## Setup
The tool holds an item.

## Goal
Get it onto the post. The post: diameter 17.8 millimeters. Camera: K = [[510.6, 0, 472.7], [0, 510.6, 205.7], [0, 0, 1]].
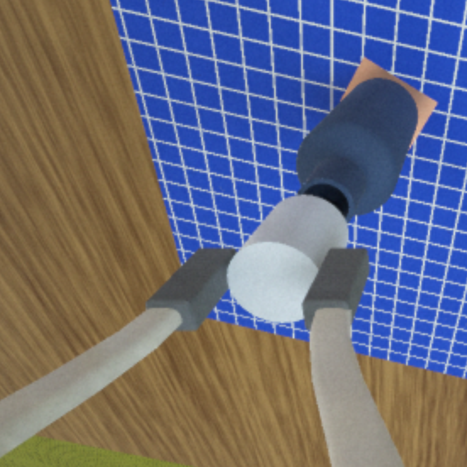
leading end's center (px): (309, 230)
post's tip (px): (324, 205)
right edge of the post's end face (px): (354, 205)
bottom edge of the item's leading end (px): (314, 264)
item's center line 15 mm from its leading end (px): (291, 259)
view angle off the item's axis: 33°
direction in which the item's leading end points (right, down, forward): [0.00, -0.42, 0.91]
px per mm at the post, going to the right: 3.3
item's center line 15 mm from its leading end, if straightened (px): (291, 259)
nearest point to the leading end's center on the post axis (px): (309, 230)

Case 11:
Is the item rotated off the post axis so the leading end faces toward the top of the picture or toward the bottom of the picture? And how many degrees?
0°

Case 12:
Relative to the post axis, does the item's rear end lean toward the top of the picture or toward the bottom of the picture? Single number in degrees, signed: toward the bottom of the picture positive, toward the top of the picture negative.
0

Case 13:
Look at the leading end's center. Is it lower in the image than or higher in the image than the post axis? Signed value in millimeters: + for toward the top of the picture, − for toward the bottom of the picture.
0.0
